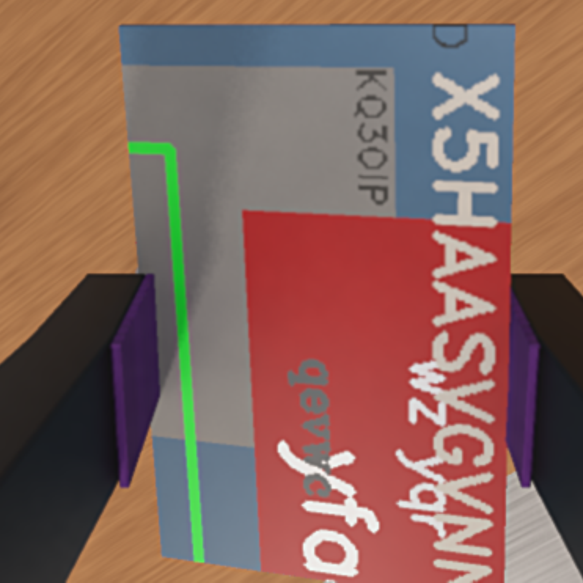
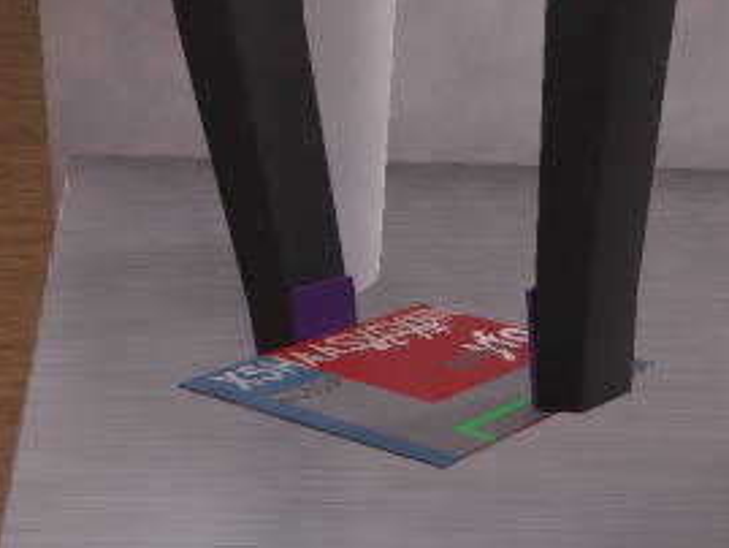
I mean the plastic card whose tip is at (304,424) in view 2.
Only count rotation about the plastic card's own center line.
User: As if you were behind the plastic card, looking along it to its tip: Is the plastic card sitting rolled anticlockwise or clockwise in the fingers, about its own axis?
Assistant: Anticlockwise

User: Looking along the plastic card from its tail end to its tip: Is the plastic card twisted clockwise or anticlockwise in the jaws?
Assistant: Anticlockwise

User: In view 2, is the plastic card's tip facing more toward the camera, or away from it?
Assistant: Toward

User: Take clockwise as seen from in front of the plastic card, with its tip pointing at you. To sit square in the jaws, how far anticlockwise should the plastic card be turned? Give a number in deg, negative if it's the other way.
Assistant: 13
